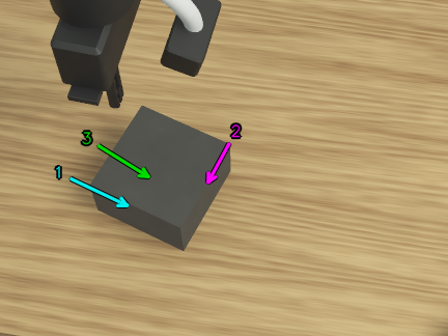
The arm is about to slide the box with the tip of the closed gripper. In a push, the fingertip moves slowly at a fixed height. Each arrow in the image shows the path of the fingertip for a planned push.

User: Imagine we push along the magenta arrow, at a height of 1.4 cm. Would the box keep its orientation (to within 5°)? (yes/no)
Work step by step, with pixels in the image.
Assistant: The push goes from [228, 144] to [208, 182].
In the image, it goes mostly down.
The center of mass is at [162, 177]. Projected to the push's height, it's at [163, 183].
The push's line passes right of the center of mass.
Pushing down, right of the center of mass, turns it clockwise.
Answer: no
